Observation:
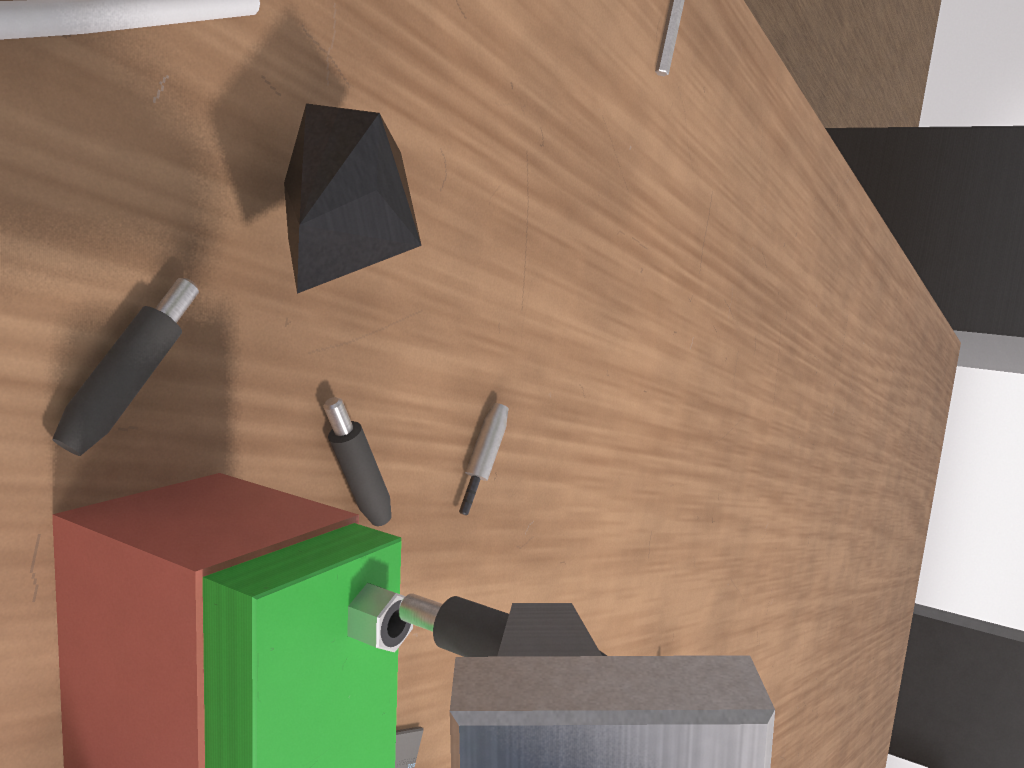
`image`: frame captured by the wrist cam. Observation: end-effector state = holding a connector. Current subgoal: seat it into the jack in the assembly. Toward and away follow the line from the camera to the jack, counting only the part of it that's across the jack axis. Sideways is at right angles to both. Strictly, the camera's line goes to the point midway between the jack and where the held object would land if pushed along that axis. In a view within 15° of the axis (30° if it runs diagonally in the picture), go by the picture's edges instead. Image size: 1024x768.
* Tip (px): x=405, y=606
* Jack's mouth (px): x=396, y=623
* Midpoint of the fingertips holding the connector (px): x=541, y=649
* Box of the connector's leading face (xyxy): [398, 596, 411, 615]
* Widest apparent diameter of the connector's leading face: 20 px
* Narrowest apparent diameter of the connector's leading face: 11 px
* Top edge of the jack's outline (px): x=402, y=609
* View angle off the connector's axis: 54°
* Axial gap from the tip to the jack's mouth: 4.4 mm
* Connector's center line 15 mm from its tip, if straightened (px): x=466, y=628
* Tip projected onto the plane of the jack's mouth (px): x=388, y=599
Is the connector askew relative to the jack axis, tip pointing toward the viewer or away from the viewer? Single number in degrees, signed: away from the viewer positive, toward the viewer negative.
0
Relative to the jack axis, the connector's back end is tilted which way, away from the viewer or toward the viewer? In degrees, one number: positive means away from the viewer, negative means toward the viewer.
0
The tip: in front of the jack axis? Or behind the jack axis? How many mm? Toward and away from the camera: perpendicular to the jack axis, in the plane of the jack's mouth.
5.4 mm in front
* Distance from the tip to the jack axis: 6.6 mm
